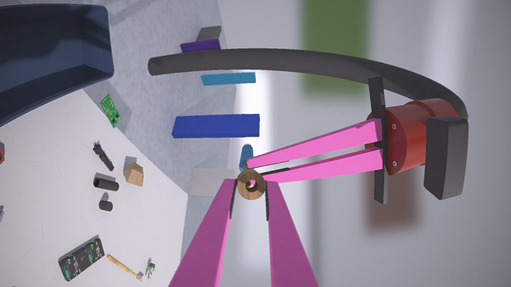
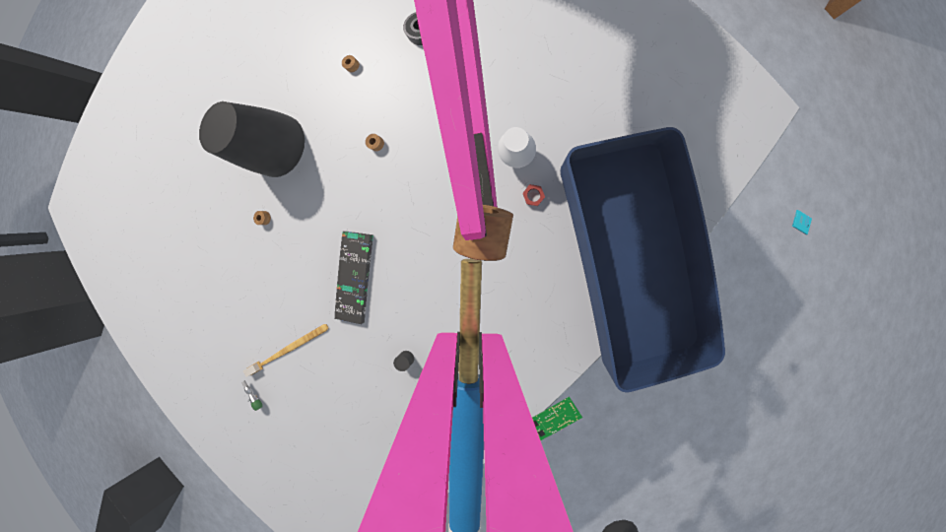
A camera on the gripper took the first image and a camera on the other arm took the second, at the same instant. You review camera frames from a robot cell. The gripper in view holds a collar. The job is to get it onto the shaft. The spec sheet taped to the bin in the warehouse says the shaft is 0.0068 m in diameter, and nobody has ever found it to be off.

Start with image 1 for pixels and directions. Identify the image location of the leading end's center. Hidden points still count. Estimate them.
(249, 181)
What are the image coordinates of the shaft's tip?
(245, 184)
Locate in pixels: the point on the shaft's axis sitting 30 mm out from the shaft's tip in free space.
(245, 203)
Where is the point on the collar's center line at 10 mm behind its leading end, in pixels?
(251, 185)
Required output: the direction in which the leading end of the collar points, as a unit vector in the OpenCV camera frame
[-0.13, -0.02, 0.99]
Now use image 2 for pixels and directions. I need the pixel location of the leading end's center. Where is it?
(479, 252)
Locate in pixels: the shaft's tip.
(471, 260)
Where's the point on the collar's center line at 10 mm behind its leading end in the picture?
(484, 221)
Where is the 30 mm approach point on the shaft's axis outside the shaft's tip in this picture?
(474, 165)
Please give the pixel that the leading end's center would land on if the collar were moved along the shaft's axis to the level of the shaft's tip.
(479, 262)
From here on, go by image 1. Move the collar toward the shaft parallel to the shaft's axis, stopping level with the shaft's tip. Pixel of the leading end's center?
(249, 180)
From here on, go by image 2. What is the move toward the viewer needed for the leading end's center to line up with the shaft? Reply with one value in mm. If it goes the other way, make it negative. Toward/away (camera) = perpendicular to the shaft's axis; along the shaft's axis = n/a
-2.6
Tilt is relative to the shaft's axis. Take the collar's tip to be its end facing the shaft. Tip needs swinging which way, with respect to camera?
Toward the camera.
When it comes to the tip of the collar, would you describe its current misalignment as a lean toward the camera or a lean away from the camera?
Away
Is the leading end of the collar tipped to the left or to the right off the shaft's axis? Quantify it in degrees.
7° left
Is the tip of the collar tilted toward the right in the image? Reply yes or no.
no
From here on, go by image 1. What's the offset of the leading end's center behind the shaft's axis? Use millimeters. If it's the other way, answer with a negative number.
-2.8
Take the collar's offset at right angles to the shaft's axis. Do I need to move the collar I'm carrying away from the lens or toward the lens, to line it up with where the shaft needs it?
I need to move it away from the lens.
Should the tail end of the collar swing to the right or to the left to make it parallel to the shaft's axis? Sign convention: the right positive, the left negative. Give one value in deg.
-6
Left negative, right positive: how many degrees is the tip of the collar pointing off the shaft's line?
-6°
